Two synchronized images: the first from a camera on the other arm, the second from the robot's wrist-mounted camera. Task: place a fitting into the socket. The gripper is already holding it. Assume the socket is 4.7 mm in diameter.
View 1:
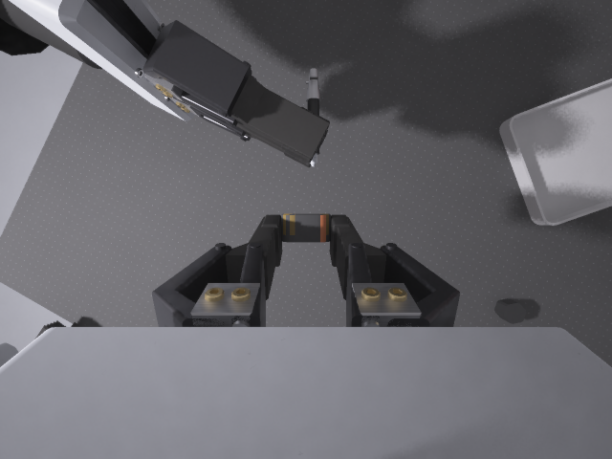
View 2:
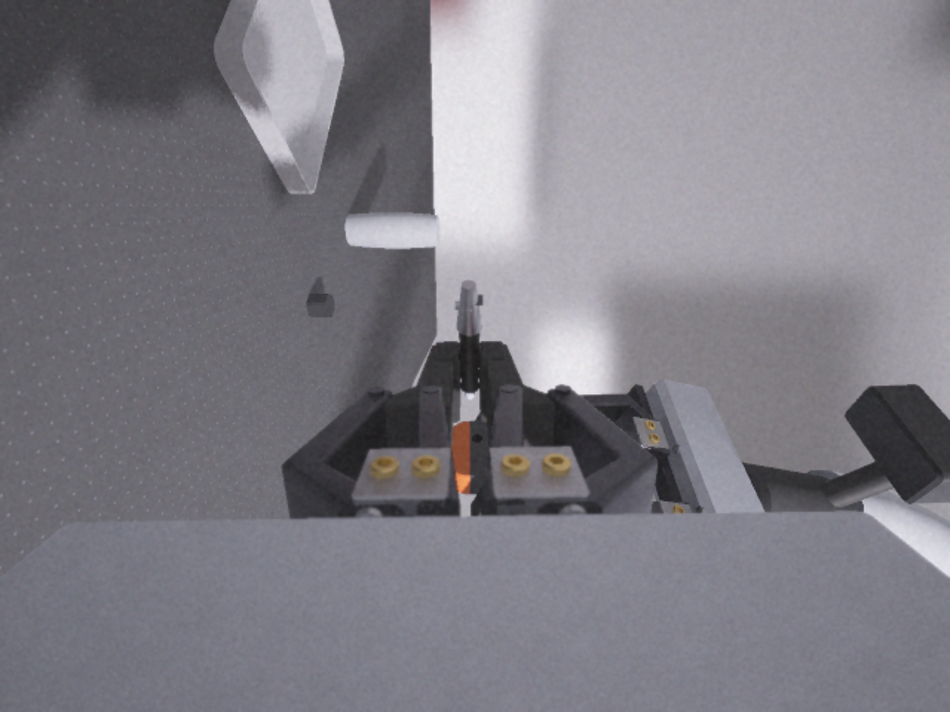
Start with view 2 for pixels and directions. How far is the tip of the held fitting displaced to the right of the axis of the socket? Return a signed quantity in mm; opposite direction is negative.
-3.0
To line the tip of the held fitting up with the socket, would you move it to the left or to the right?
right
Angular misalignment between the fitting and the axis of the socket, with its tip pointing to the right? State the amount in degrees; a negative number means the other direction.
0
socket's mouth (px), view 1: (313, 213)
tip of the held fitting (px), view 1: (313, 166)
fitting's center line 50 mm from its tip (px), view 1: (313, 82)
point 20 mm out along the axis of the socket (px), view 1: (313, 180)
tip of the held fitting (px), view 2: (469, 398)
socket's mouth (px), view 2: (476, 438)
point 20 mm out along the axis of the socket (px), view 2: (477, 411)
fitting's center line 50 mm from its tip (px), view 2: (469, 302)
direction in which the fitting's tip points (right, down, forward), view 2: [0.00, 0.69, 0.72]
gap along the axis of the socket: 28.9 mm
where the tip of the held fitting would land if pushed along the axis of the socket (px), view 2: (470, 438)
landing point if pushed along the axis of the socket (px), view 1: (313, 213)
